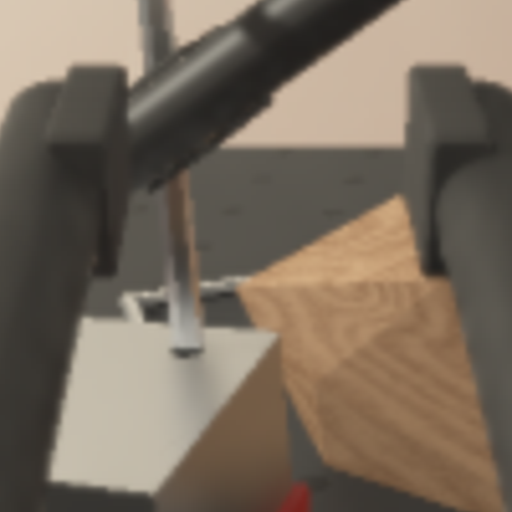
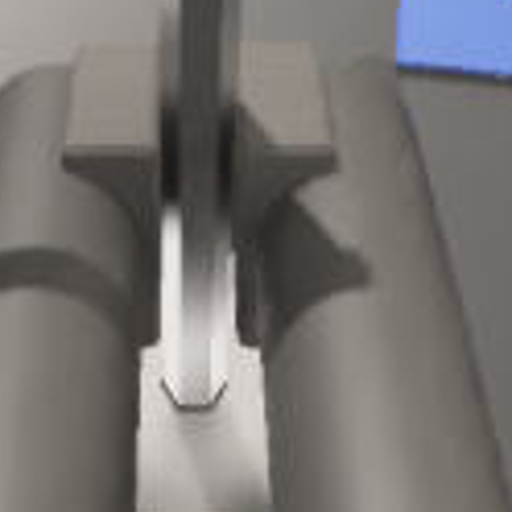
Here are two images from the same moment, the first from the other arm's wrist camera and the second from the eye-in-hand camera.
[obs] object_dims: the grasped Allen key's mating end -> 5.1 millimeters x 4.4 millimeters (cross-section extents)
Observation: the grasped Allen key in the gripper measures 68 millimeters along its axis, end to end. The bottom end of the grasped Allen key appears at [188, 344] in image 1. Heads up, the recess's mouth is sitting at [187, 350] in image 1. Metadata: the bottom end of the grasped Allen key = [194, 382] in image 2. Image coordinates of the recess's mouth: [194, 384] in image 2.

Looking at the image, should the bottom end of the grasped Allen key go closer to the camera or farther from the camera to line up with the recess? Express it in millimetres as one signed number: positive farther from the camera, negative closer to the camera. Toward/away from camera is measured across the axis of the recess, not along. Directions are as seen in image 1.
0.2

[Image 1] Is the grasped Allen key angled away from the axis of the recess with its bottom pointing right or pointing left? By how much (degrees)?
0°

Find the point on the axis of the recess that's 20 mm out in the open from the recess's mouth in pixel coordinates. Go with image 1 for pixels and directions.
[174, 230]

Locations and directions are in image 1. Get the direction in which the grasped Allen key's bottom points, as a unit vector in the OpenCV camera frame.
[0.08, 0.96, 0.28]

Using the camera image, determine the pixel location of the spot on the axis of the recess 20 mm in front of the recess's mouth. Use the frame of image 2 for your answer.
[196, 275]

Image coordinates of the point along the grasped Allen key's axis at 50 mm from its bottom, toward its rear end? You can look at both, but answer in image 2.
[199, 47]

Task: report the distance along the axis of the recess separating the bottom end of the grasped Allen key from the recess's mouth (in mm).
1.1 mm

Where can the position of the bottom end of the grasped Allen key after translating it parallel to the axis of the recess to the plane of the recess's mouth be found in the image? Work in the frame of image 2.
[194, 388]

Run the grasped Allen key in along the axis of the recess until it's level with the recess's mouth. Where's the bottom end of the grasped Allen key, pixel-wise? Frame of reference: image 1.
[189, 350]
